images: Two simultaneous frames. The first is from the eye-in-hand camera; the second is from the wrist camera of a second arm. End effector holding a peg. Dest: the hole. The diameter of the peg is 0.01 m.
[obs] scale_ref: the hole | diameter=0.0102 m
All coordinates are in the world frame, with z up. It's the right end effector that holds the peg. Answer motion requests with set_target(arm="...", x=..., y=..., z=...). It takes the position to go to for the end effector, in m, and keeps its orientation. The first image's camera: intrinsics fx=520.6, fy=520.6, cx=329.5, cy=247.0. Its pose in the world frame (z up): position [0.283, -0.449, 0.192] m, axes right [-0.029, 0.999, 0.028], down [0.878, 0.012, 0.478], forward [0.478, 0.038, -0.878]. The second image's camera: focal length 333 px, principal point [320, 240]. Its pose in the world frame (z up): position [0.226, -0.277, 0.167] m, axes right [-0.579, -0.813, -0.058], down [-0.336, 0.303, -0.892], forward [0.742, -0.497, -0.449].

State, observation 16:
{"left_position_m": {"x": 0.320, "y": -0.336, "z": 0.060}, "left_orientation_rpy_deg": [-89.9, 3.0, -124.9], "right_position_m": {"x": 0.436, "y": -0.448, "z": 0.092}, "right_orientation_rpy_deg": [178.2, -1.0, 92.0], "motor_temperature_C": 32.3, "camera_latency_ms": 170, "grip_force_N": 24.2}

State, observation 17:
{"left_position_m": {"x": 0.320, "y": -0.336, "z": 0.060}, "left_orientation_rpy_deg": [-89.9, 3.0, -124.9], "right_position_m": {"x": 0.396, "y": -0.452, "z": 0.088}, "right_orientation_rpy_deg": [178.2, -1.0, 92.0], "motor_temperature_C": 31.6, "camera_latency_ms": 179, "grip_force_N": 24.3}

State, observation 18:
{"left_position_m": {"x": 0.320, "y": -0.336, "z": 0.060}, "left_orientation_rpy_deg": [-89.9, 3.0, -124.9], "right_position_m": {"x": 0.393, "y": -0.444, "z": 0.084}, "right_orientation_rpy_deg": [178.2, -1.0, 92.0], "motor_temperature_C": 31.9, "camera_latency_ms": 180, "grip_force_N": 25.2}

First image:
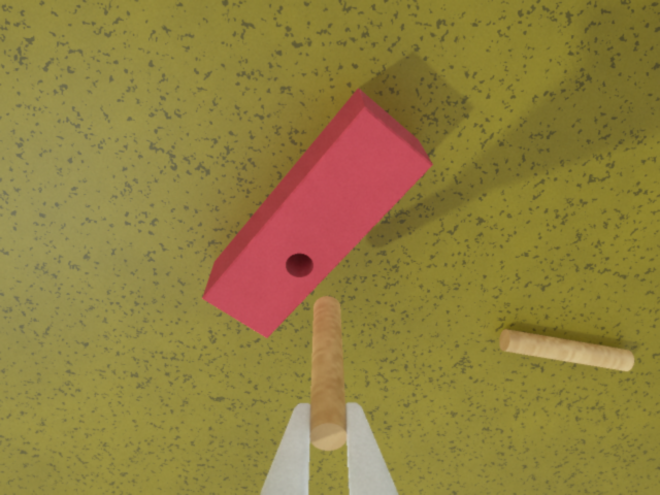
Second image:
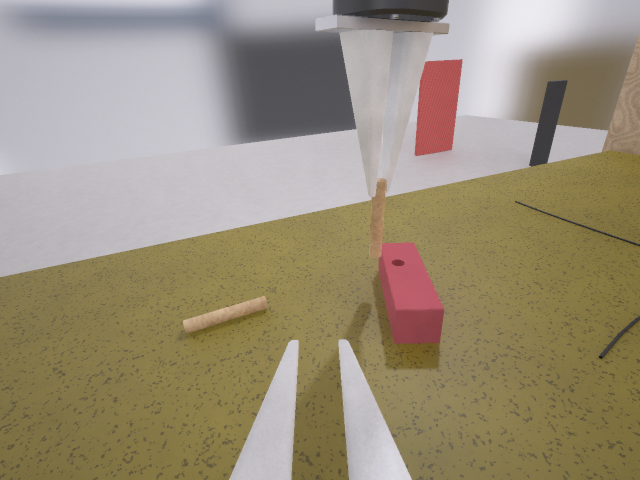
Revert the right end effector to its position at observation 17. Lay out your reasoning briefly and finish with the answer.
Now at {"x": 0.393, "y": -0.444, "z": 0.084}
Move by {"x": 0.003, "y": -0.008, "z": 0.004}
x: 0.393 + 0.003 = 0.396
y: -0.444 - 0.008 = -0.452
z: 0.084 + 0.004 = 0.088
Answer: set_target(arm="right", x=0.396, y=-0.452, z=0.088)
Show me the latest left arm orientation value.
[-89.9, 3.0, -124.9]
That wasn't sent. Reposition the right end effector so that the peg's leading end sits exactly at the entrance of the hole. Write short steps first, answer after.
Now at {"x": 0.393, "y": -0.444, "z": 0.084}
Move by {"x": -0.015, "y": -0.010, "z": -0.005}
x: 0.393 - 0.015 = 0.378
y: -0.444 - 0.010 = -0.454
z: 0.084 - 0.005 = 0.079
Answer: set_target(arm="right", x=0.378, y=-0.454, z=0.079)
